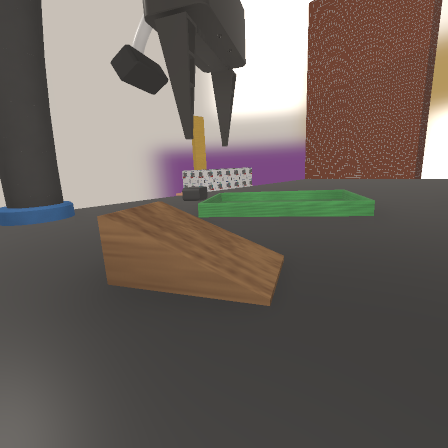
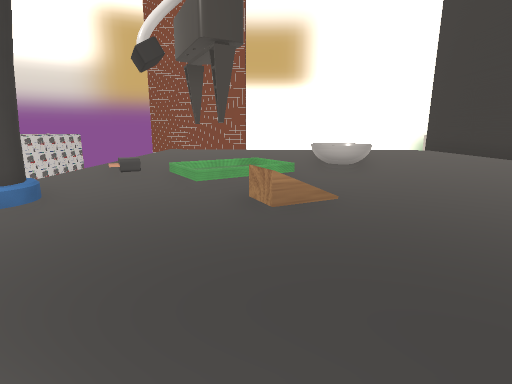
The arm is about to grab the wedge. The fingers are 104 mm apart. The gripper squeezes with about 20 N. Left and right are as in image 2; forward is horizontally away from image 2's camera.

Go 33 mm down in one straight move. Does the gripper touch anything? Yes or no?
No
